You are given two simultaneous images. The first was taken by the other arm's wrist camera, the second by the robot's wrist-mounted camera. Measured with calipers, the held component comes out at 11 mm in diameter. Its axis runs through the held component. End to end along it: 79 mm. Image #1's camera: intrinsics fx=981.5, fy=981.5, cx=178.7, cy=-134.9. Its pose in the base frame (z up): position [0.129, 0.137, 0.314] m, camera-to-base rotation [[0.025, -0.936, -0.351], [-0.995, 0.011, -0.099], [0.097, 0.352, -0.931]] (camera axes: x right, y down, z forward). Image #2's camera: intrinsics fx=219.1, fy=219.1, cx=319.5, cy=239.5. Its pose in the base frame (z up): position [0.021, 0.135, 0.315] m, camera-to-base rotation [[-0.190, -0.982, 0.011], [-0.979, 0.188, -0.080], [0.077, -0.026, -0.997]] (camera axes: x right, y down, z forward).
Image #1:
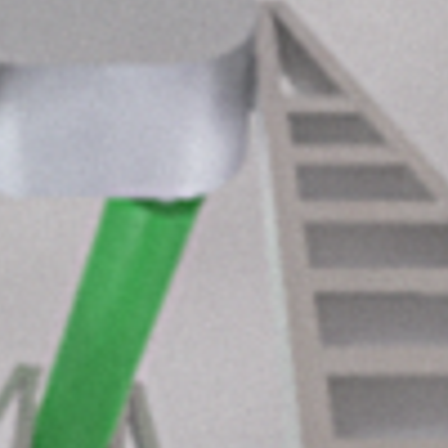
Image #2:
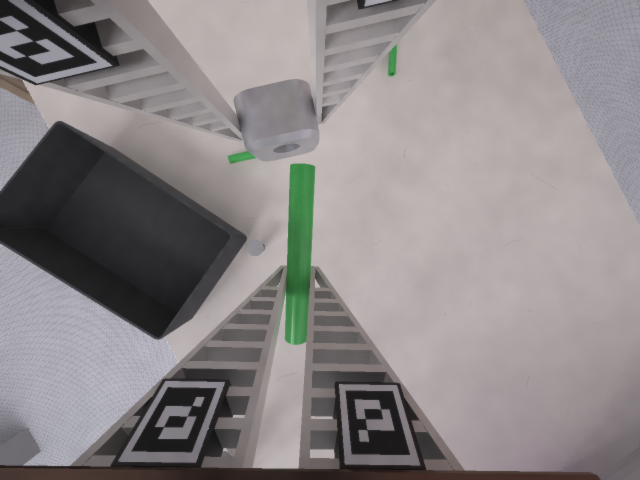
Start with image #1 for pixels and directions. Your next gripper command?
Tilt the held component's rear end 15° right, pivoting on its tip. Move the held component 5.1 mm left and 1.1 mm to the near side. Then guide it straight in.
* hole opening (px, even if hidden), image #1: (115, 135)
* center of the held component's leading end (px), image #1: (161, 178)
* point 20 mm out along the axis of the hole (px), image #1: (120, 256)
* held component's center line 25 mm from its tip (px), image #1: (112, 317)
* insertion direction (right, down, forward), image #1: [0.00, -0.87, -0.50]
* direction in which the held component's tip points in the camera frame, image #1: [0.26, -0.85, -0.45]
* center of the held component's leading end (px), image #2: (302, 166)
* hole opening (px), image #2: (286, 148)
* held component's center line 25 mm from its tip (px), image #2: (300, 223)
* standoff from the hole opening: 8.2 mm
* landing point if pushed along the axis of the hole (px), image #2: (298, 146)
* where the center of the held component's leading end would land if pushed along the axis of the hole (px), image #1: (161, 126)
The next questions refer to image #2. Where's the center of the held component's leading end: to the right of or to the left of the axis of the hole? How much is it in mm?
5.0 mm right
